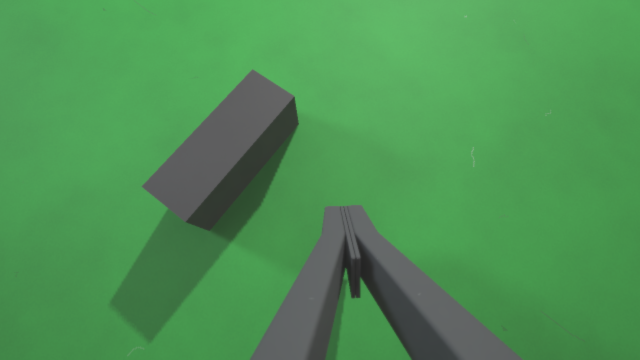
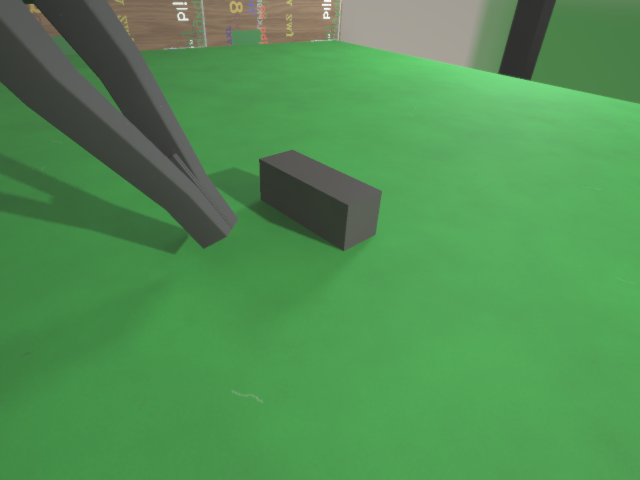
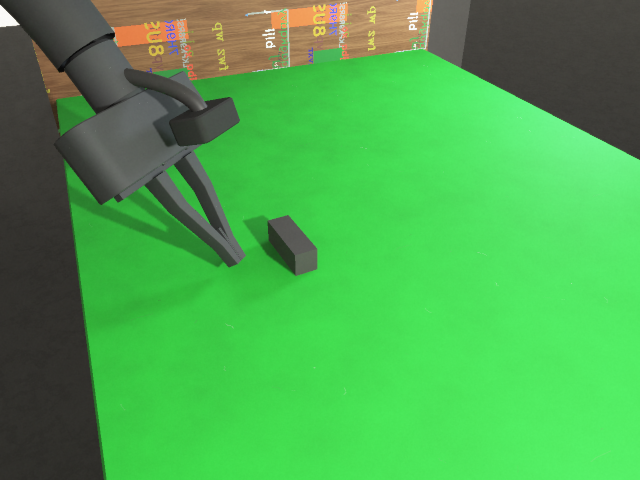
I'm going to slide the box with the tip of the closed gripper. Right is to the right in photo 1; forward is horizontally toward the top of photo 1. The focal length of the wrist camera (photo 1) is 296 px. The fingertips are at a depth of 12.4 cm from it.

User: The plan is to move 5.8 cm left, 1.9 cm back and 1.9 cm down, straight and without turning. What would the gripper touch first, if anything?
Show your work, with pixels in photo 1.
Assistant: Path of the gripper's tip: (343, 221) to (215, 269)
Height above the table: 1.4 cm to -0.5 cm
After 3.4 cm, a finger hits the table at (269, 262).
Answer: The table
